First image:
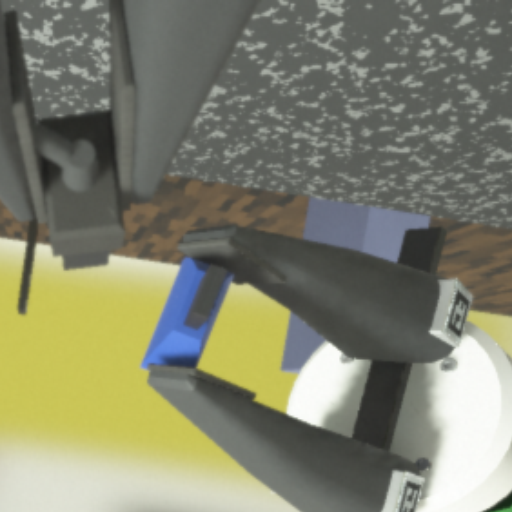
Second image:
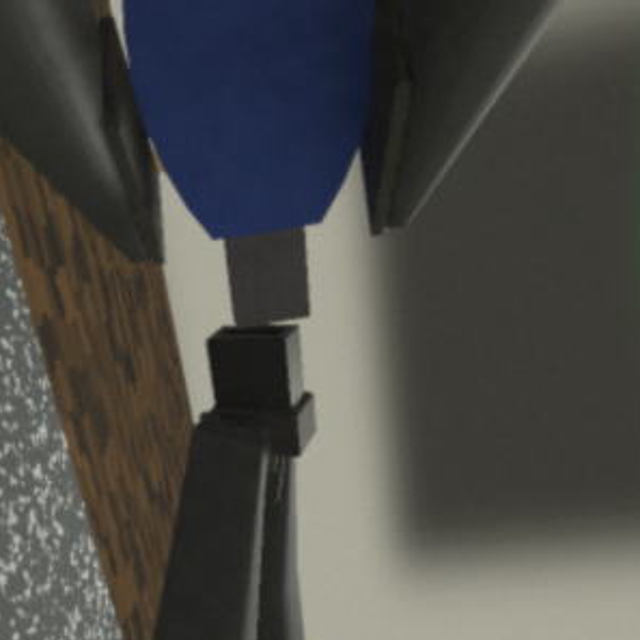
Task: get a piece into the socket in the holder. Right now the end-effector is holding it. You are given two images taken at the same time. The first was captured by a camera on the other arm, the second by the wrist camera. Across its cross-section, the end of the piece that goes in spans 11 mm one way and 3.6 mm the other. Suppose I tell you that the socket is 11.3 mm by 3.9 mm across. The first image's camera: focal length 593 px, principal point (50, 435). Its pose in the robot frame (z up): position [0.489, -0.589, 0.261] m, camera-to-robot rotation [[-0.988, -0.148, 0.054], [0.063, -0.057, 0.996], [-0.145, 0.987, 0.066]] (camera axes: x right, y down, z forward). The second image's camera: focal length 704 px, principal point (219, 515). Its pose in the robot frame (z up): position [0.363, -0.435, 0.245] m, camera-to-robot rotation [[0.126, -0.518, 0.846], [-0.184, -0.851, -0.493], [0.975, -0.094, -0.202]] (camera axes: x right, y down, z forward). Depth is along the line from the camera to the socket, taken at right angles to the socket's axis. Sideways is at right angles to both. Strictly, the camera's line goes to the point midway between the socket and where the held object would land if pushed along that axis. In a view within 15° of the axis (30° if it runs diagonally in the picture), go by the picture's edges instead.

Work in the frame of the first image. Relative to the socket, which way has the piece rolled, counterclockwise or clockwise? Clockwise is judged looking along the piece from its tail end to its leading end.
Counterclockwise

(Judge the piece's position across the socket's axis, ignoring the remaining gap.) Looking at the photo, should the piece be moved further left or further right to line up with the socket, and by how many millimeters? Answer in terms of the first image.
Further left, 28 mm

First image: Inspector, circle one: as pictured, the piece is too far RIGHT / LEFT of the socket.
Right

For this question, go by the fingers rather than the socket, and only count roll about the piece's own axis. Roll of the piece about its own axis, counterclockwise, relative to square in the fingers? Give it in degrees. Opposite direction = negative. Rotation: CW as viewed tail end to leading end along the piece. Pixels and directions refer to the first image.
7

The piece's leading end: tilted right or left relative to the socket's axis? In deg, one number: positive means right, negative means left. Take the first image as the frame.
-1
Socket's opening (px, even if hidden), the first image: (81, 227)
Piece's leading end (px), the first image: (210, 291)
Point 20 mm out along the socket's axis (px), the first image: (81, 257)
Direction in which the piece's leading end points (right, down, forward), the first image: [-0.08, 0.00, -1.00]
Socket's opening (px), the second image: (252, 331)
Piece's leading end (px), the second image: (271, 319)
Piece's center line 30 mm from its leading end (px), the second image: (250, 85)
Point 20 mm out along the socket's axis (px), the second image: (239, 219)
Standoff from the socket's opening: 9 mm
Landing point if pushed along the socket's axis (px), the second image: (277, 379)
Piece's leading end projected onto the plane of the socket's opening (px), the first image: (220, 279)
